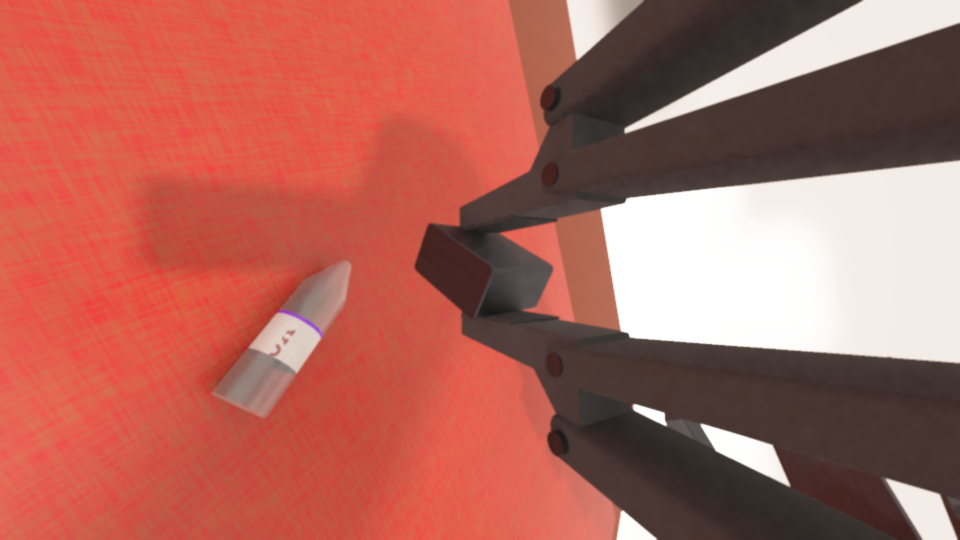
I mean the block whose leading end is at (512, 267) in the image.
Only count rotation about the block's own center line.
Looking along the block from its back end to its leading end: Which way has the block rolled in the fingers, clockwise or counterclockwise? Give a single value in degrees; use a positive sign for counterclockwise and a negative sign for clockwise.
-29
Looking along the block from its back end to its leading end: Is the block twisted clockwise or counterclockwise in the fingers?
clockwise
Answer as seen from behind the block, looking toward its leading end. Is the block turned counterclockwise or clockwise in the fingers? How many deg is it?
29 degrees clockwise
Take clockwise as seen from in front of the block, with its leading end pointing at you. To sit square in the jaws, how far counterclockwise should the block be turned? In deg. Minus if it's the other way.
-29
